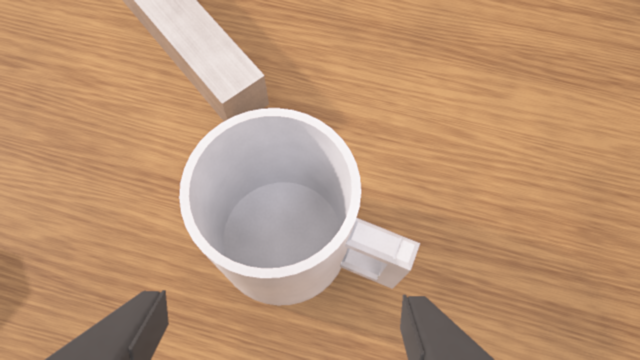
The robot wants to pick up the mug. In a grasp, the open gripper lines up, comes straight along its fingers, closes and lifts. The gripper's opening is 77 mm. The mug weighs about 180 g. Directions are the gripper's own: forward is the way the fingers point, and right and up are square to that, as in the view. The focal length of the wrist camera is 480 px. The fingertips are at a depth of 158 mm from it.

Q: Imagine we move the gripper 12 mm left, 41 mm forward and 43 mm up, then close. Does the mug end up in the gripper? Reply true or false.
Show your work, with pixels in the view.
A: Open fingertips: (158, 148) and (360, 152)
Their height above the table: 92 mm
Way in: clear.
Between the pads: nothing. They close 10 mm short of it.
Answer: false
